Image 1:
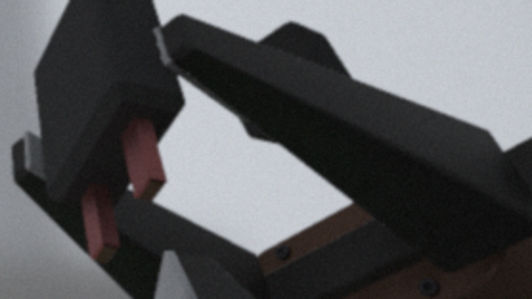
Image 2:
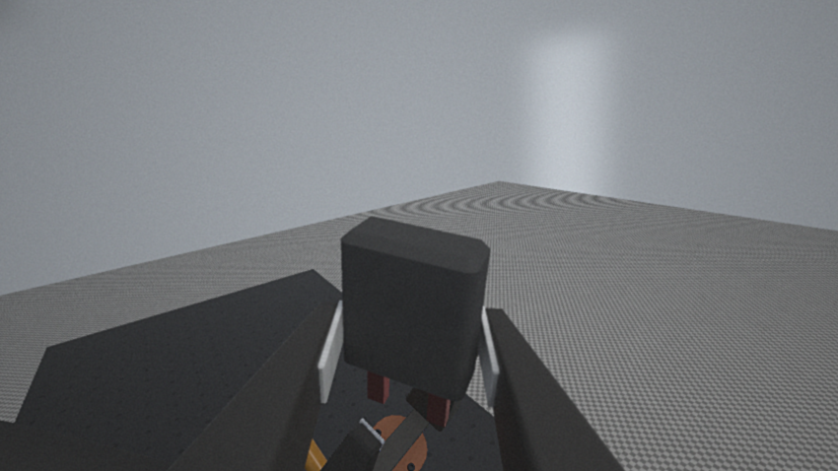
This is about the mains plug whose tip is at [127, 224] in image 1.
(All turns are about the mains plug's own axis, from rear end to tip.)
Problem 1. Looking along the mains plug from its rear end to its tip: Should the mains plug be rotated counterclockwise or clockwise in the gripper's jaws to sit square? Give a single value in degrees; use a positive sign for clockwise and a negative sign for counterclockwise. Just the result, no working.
-22
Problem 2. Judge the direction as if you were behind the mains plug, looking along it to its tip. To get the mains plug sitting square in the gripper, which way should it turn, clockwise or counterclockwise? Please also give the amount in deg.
counterclockwise, 22°
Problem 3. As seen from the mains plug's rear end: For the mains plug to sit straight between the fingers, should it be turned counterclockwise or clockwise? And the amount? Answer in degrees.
counterclockwise, 22°
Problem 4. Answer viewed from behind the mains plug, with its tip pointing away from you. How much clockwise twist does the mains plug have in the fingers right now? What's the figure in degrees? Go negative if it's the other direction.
22
